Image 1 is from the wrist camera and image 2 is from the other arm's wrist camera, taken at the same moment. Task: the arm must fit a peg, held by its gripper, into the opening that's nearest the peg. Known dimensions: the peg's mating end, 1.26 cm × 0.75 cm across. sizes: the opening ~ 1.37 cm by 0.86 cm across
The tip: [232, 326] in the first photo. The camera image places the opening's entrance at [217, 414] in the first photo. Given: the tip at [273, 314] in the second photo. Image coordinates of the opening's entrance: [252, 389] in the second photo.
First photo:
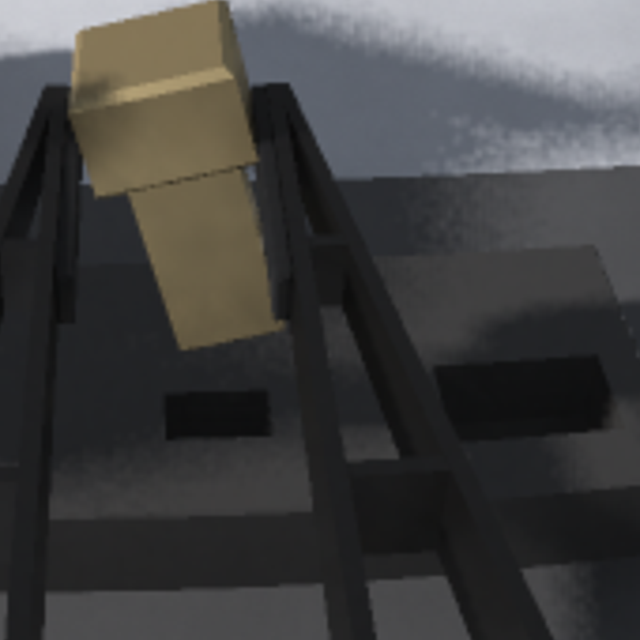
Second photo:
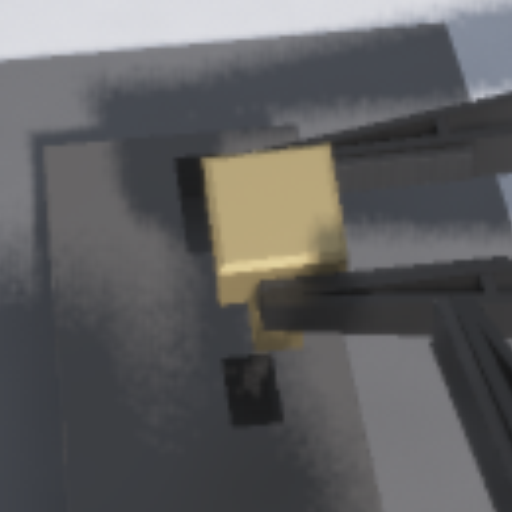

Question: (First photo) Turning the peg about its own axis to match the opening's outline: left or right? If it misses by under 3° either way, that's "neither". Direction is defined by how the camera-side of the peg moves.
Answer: neither
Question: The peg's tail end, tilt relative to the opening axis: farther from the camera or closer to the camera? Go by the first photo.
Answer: Farther
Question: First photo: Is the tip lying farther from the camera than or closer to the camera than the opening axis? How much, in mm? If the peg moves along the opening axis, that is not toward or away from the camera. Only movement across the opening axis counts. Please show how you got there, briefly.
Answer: The first photo: tip at [232, 326], opening at [217, 414]
The second photo: tip at [273, 314], opening at [252, 389]
Let g be the gap along the axis, d the offset away from the first photo's camera, and s the offset to the right in the first photo
s ≈ 1.5 mm
In the first photo it looks 10.8 mm out along the axis: 0.7 g + 0.71 d = 10.8
In the second photo it looks 2.9 mm across the axis (right is positive): -1.0 d - 0.09 s = 2.9
Solving: g = 18.5 mm, d = -3.0 mm
Answer: Closer, 3.0 mm
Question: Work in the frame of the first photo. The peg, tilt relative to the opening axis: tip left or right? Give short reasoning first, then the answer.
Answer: Tip at [232, 326]
30 mm back along its center line: [170, 120]
If it were straight, that would be at [238, 121]
The difference has a component of 67.7 px left
At about 9.16 px/mm, that's 67.7 / 9.16 = 7.4 mm
Its tail end leans asin(7.4 / 30) = 14° that way, so its tip points right
Answer: Right
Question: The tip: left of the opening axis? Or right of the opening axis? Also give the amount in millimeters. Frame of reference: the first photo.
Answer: Right, 1.5 mm
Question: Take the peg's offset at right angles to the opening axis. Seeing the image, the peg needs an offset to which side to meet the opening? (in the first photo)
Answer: The left
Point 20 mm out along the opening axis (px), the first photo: [220, 299]
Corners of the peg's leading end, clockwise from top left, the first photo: [188, 320], [274, 302], [278, 331], [189, 350]
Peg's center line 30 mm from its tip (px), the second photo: [274, 234]
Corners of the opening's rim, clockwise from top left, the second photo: [221, 358], [271, 353], [284, 423], [231, 428]
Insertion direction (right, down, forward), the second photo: [0.02, 0.70, 0.71]
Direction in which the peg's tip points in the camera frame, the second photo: [0.06, 0.50, 0.86]
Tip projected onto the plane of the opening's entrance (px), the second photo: [269, 381]
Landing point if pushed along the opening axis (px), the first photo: [229, 431]
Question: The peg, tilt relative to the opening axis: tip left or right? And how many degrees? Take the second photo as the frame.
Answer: Right, 1°
